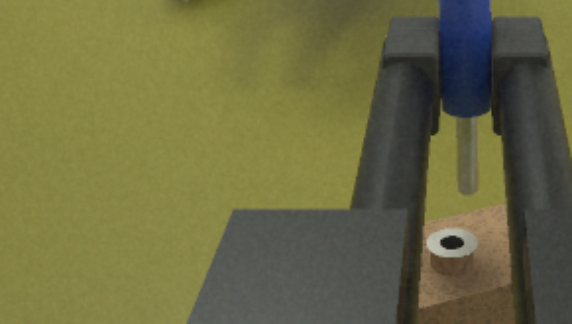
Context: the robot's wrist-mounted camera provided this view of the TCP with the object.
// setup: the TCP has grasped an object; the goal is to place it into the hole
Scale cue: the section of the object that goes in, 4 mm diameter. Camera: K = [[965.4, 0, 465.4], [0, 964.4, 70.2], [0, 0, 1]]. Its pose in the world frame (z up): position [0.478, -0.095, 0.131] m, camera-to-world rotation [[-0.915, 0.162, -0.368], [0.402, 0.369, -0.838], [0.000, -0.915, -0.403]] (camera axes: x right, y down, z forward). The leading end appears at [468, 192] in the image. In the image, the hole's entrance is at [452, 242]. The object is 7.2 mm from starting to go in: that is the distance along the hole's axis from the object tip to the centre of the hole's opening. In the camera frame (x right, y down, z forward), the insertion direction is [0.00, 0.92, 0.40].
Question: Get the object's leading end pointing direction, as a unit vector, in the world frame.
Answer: [-0.01, 0.03, -1.00]
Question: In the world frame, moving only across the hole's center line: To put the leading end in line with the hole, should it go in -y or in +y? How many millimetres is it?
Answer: +y, 4.7 mm
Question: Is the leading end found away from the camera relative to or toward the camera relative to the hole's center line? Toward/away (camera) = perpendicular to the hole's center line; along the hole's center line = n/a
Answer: Away
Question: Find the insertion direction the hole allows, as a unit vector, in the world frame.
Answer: [0.00, 0.00, -1.00]
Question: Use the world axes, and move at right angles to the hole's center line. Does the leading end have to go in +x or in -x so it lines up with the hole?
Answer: +x
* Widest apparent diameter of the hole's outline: 24 px
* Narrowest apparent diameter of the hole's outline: 14 px
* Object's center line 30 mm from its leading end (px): [465, 46]
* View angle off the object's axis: 60°
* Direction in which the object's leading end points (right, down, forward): [0.02, 0.92, 0.38]
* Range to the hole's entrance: 18.5 cm
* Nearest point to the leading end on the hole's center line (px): [451, 210]
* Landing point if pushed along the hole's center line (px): [468, 223]
